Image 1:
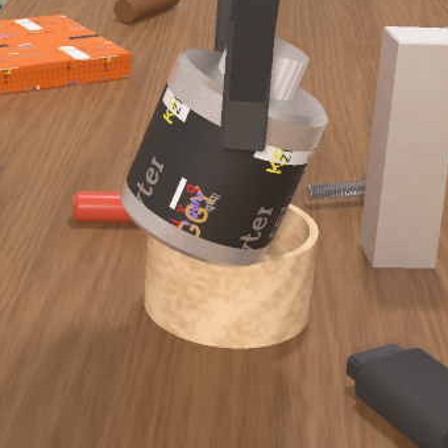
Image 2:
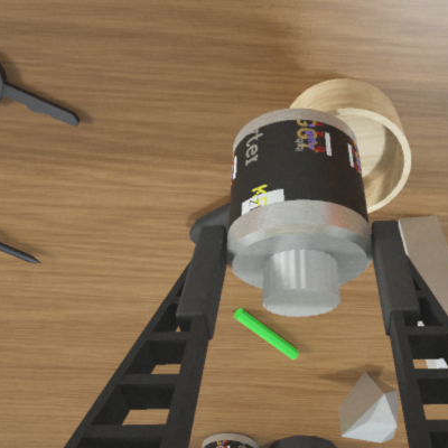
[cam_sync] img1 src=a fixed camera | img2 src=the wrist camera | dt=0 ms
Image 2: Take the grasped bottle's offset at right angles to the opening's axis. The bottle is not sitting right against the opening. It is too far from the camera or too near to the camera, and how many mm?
Too near to the camera, by 14.7 mm.

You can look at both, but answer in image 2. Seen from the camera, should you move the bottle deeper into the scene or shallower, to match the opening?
Deeper

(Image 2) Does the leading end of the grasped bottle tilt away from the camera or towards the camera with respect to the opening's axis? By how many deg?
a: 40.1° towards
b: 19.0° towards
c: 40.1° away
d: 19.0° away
b

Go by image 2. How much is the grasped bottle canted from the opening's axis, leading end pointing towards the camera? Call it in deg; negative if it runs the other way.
19.0
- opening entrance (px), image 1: (233,223)
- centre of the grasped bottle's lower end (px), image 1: (190,227)
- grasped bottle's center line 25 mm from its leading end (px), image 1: (223,153)
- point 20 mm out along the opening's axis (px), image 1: (237,164)
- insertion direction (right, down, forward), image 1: [-0.05, 0.96, 0.29]
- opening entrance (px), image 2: (345,167)
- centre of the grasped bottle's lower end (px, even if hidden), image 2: (295,148)
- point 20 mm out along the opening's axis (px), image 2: (349,197)
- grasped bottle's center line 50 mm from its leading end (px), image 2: (300,270)
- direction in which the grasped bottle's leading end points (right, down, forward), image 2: [-0.04, -0.81, 0.59]
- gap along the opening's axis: 7.1 mm
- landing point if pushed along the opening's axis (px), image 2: (296,138)
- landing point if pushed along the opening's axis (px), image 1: (189,249)

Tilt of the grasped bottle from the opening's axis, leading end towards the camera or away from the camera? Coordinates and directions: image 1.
towards
